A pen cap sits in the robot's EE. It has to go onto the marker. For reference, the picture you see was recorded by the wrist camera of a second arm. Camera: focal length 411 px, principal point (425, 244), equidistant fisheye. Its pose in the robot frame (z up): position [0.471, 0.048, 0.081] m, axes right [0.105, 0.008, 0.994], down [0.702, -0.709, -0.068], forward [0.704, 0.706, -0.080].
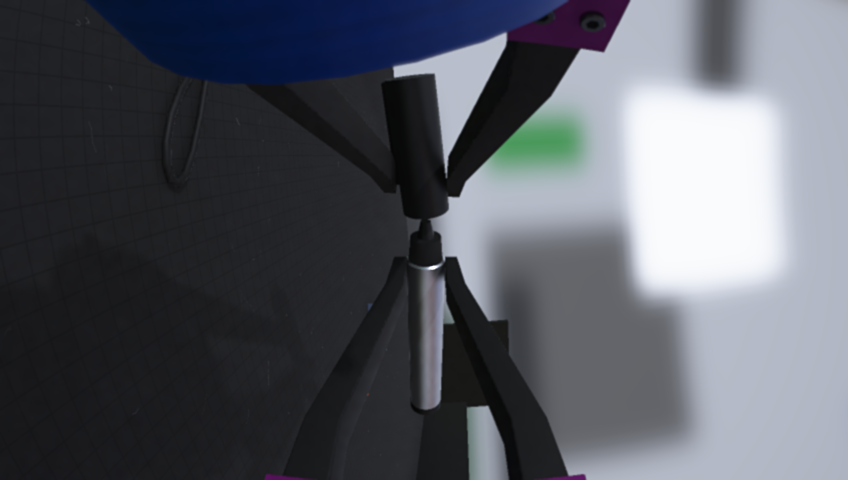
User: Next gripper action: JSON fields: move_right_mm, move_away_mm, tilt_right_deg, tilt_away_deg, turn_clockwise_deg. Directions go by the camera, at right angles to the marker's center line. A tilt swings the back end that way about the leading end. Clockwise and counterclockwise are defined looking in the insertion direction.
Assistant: {"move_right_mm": -0.3, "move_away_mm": 0.1, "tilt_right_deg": 7, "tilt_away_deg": -1, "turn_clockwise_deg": 0}
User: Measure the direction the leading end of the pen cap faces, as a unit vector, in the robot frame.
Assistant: [0.95, -0.30, 0.02]
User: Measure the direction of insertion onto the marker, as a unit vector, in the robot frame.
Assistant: [0.95, -0.30, -0.10]
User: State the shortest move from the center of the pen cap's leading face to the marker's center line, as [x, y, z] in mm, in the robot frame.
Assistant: [0.0, 0.1, -0.3]
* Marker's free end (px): (425, 221)
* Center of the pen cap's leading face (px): (426, 210)
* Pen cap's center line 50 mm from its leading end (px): (410, 86)
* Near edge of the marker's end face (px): (425, 223)
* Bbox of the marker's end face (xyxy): [420, 219, 430, 223]
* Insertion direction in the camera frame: [0.00, 0.88, 0.47]
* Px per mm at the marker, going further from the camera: 1.0
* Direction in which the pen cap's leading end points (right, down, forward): [0.11, 0.88, 0.45]
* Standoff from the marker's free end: 5 mm
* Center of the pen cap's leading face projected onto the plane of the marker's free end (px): (426, 221)
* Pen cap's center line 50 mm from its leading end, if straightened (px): (426, 86)
